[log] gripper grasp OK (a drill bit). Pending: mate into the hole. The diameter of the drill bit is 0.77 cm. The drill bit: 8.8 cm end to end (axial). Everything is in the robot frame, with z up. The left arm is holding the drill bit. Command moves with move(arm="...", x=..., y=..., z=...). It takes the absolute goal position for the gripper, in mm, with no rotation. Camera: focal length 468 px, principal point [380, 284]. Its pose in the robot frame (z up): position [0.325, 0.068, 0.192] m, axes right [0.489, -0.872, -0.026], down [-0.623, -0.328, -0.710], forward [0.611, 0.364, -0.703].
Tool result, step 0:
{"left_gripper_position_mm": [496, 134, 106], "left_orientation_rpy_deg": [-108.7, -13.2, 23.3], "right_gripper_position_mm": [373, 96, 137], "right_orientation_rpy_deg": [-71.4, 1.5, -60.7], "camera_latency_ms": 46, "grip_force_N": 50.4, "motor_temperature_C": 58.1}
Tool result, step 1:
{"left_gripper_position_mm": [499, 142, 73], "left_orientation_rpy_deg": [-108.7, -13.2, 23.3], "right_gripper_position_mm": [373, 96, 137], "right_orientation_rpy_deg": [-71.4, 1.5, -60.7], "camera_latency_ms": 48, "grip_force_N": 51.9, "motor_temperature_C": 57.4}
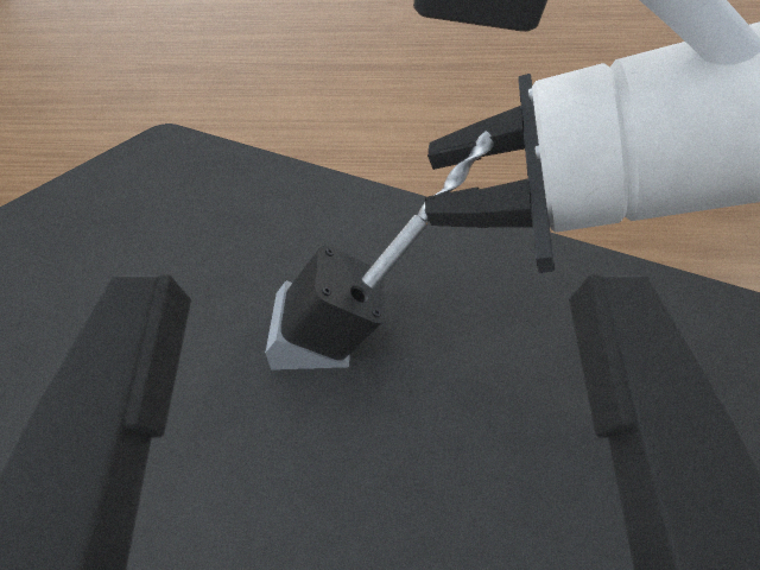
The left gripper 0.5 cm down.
move(arm="left", x=499, y=142, z=68)
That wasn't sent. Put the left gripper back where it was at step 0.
move(arm="left", x=496, y=134, z=106)
